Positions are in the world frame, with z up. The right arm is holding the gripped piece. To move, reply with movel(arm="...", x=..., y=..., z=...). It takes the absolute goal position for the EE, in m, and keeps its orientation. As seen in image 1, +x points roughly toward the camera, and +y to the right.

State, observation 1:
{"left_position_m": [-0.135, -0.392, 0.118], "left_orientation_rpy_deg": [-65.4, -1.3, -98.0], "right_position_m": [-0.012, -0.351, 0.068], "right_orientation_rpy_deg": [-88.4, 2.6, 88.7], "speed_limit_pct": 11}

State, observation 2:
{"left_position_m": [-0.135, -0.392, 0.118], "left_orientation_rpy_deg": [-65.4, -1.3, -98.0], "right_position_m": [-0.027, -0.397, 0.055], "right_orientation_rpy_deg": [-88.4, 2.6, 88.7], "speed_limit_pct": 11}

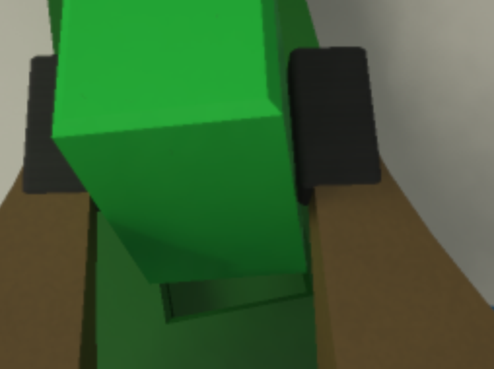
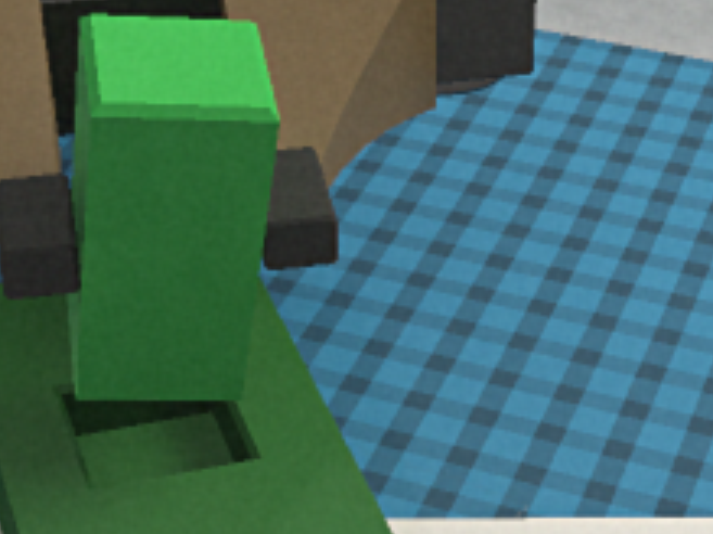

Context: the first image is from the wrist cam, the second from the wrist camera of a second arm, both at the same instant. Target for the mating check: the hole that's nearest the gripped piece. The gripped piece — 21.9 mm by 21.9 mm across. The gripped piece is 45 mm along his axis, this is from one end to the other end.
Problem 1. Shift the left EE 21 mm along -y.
movel(arm="left", x=-0.135, y=-0.413, z=0.118)
